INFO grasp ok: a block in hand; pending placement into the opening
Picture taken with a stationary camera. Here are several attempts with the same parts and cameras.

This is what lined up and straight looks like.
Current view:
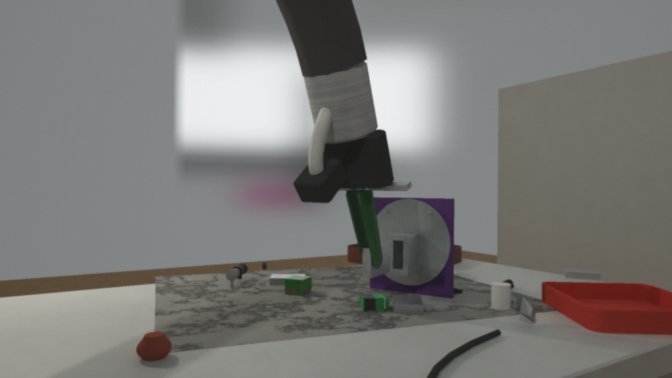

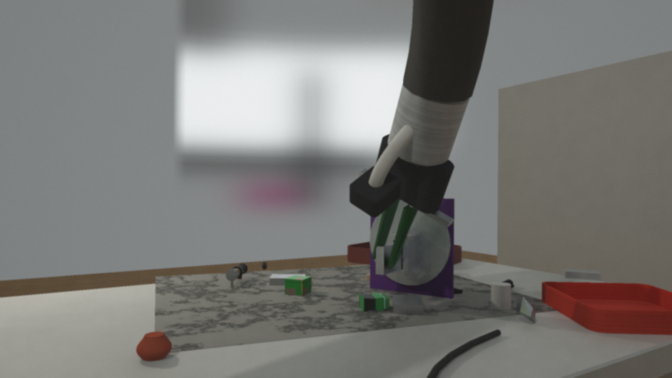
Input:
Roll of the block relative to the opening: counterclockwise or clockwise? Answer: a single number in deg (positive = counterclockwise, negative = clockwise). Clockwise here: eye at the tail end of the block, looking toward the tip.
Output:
0

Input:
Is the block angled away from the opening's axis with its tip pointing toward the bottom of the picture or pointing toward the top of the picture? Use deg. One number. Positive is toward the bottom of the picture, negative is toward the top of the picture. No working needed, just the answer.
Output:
0

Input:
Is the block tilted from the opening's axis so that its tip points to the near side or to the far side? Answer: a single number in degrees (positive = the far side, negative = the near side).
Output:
0
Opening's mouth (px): (397, 254)
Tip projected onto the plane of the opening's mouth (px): (398, 255)
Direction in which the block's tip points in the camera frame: [0.53, 0.01, 0.85]

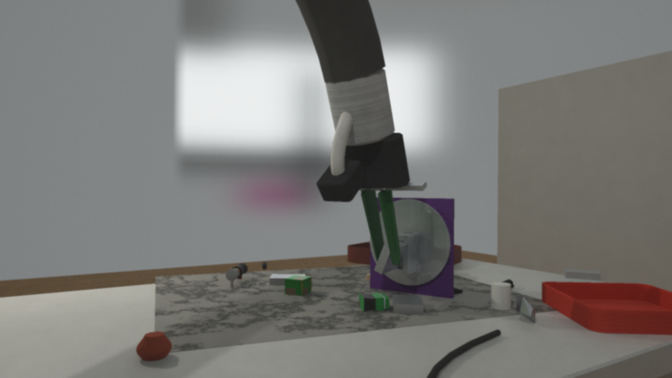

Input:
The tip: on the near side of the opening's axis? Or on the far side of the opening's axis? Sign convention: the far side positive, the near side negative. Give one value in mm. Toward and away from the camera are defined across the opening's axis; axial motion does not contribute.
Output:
-2.7

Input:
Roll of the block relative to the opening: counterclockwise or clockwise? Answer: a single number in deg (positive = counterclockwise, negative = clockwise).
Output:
-22

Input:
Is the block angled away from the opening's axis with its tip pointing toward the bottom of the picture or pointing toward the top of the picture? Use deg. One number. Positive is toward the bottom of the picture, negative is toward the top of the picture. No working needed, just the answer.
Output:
-1

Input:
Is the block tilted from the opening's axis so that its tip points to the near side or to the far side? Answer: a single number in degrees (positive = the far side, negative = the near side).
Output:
1
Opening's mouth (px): (397, 254)
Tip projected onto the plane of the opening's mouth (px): (399, 254)
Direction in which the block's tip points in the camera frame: [0.51, 0.00, 0.86]

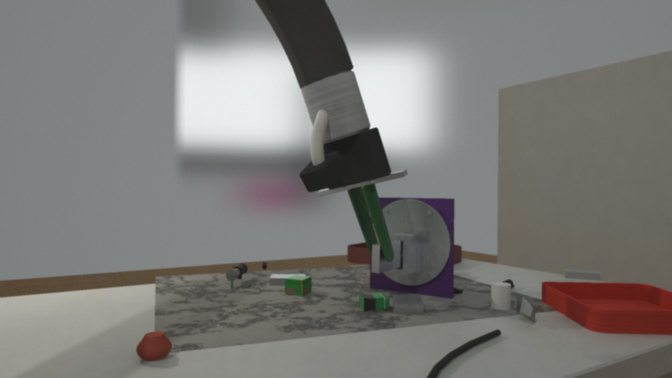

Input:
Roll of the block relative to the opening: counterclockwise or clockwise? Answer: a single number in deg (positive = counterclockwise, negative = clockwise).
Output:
-3

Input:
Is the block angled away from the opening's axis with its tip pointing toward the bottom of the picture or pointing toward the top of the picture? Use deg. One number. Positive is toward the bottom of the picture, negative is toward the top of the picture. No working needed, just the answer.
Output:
0

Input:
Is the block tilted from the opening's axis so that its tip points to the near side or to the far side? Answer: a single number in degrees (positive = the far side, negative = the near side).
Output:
-5
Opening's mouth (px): (397, 254)
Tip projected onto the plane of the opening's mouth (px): (397, 253)
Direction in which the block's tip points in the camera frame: [0.60, -0.02, 0.80]

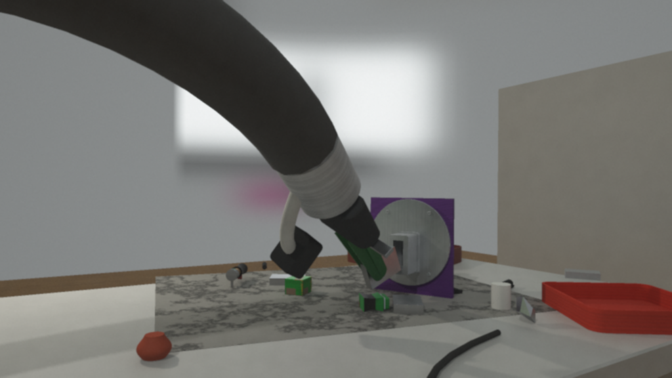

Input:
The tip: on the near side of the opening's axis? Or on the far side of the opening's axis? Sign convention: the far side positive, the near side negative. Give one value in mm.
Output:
1.0

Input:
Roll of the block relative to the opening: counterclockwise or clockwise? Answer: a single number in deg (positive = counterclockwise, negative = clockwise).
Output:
2

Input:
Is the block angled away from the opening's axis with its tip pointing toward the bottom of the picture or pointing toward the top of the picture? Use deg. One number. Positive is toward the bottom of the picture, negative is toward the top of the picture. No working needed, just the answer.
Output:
-15

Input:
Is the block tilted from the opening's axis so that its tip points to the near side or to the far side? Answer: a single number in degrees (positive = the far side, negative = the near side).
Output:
-29
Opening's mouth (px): (397, 254)
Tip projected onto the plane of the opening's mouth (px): (397, 256)
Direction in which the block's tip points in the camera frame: [0.76, -0.38, 0.52]

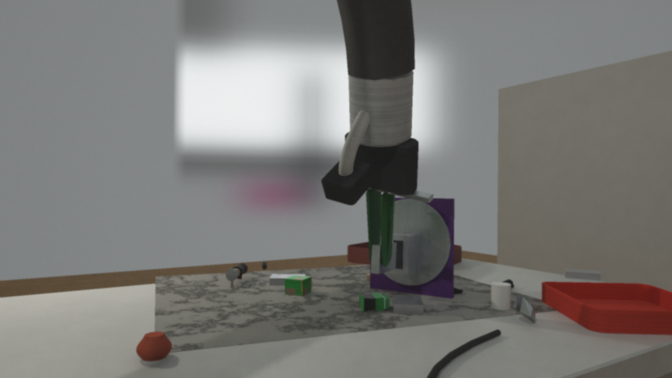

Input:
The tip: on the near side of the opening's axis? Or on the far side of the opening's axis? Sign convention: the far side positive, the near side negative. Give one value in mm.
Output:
2.3

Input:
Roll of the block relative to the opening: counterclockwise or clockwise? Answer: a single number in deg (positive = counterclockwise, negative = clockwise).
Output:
-2

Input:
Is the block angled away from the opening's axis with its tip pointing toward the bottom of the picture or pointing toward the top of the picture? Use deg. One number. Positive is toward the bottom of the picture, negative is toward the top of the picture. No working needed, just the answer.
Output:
1

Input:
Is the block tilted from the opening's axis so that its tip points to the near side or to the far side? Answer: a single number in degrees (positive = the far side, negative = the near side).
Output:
3
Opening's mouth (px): (397, 254)
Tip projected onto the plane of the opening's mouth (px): (396, 254)
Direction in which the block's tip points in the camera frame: [0.48, 0.04, 0.87]
